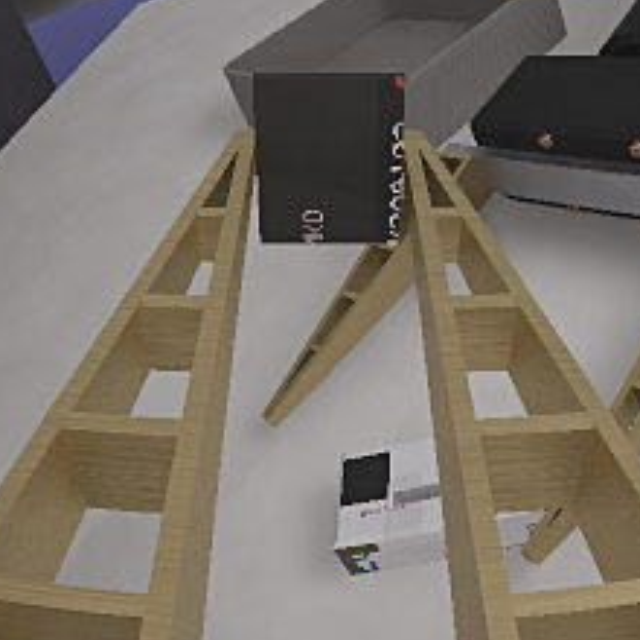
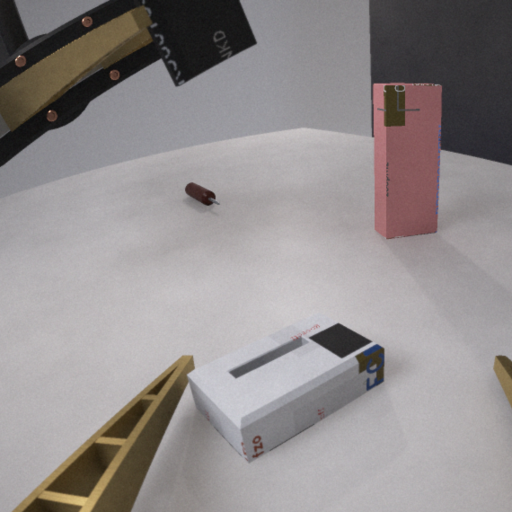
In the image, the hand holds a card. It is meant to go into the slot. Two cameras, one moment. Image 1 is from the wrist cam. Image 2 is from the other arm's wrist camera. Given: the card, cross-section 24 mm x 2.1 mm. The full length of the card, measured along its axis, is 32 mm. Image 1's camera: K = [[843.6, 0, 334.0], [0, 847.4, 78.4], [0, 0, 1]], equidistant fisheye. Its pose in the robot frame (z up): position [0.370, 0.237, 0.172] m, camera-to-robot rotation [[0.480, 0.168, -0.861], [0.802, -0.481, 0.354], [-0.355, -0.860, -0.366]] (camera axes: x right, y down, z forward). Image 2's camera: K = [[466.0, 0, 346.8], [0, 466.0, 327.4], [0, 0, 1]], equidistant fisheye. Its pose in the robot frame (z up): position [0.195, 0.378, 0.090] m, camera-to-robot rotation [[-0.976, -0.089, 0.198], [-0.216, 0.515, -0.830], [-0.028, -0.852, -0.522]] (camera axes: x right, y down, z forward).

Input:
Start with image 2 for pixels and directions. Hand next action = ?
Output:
Tilt the card's rear end 18 deg right and 10 deg away from the camera, pivoting on its lower end. Roll it 4 deg clockwise, as seen from its rear end. Shift the card 5 mm right and 4 mm toward the camera. Then guide it straight in.
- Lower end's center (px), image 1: (328, 241)
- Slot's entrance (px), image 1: (444, 487)
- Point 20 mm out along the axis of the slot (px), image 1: (419, 436)
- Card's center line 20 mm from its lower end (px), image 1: (328, 142)
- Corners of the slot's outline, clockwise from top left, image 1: (391, 491), (497, 469), (498, 483), (391, 505)
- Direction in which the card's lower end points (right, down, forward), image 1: [0.00, 0.91, 0.42]
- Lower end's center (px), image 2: (218, 63)
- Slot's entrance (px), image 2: (270, 355)
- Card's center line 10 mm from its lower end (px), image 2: (201, 27)
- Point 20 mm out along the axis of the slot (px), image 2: (262, 294)
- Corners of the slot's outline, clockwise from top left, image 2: (228, 371), (301, 335), (310, 341), (236, 377)
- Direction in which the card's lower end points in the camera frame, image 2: [0.29, 0.66, 0.69]
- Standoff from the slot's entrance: 80 mm
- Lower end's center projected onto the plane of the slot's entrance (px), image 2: (252, 350)
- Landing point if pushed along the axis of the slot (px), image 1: (454, 506)
